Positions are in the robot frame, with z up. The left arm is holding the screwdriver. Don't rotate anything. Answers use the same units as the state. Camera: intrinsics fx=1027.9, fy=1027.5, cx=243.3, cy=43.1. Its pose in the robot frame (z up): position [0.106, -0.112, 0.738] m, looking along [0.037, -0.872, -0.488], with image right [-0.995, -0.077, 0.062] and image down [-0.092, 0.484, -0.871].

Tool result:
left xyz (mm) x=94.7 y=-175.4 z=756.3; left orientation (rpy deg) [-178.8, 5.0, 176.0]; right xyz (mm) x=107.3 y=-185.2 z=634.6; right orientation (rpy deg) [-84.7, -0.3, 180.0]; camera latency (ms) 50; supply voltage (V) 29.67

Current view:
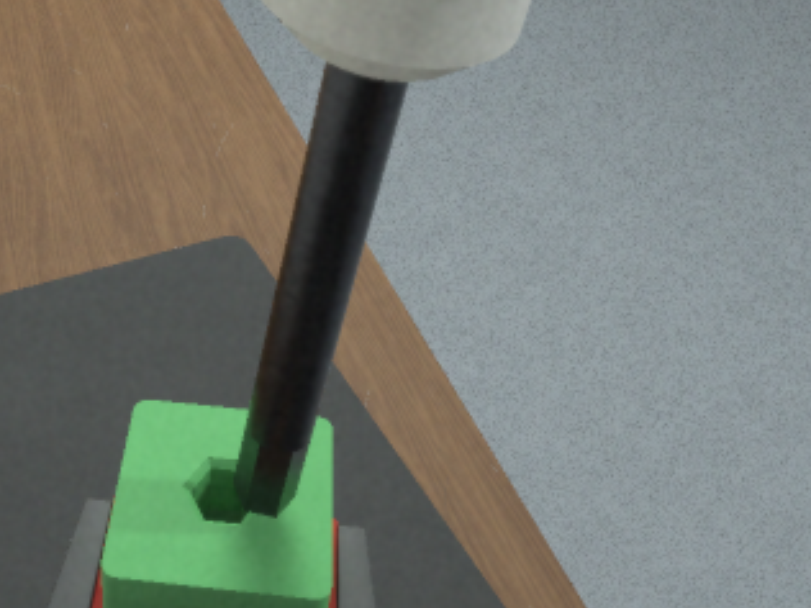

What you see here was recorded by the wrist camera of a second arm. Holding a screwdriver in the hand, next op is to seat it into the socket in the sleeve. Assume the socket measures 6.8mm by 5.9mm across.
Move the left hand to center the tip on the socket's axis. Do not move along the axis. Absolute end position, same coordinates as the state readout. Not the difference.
x=98.4 y=-176.8 z=756.3
